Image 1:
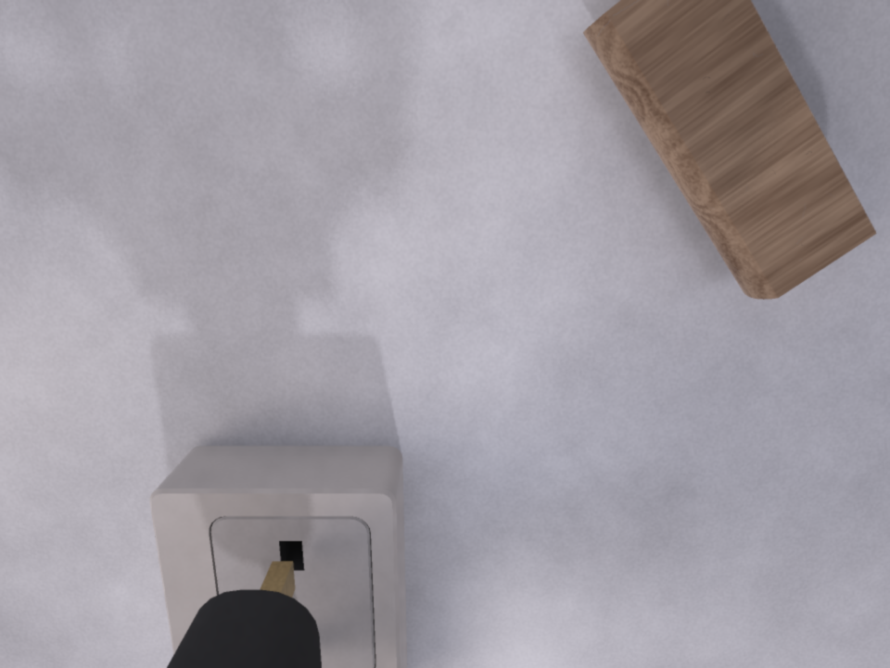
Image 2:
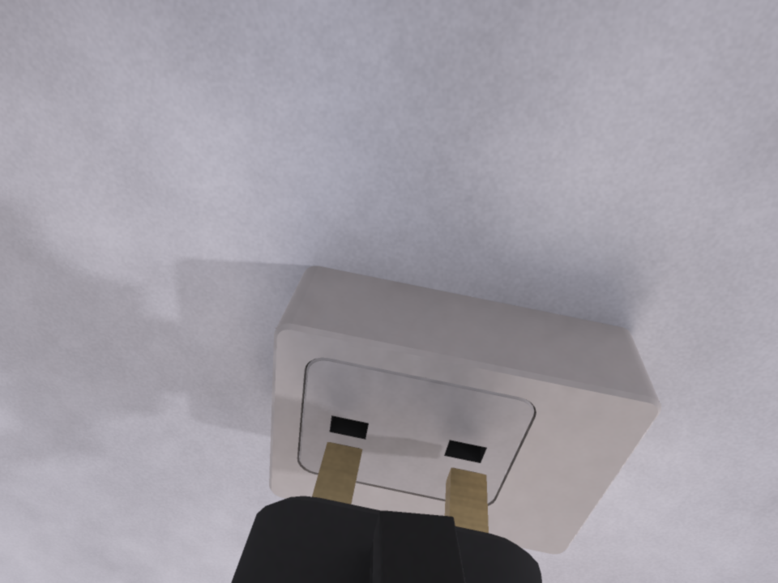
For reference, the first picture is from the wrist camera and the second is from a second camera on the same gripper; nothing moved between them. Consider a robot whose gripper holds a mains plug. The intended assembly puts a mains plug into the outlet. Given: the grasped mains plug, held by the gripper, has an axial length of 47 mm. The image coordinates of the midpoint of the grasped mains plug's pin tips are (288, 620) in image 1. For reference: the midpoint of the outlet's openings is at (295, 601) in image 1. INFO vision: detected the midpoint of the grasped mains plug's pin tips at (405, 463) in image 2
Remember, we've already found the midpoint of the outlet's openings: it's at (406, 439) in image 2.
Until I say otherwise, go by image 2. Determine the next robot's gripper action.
It's lined up and straight, so push it straight in.
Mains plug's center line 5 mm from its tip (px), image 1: (281, 639)
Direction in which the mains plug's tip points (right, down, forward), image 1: [0.00, -0.27, 0.96]
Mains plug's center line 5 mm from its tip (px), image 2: (402, 487)
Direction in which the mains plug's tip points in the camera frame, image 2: [0.13, -0.56, 0.82]
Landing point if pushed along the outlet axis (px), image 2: (407, 440)
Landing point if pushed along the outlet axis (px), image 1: (295, 602)
